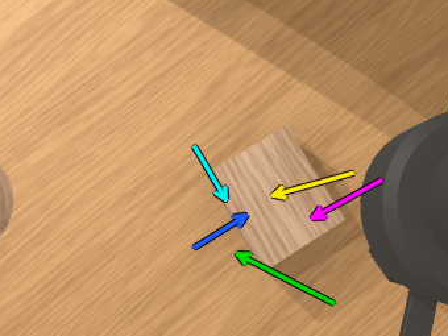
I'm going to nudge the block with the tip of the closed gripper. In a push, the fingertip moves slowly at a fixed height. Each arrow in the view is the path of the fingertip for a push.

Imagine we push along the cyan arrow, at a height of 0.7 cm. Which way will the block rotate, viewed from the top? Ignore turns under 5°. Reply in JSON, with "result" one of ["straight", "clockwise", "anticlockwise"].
{"result": "anticlockwise"}

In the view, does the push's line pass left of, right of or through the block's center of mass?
Left of it

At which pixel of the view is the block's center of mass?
(273, 197)

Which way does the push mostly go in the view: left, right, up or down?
down

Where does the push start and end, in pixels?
From (194, 146) to (225, 199)
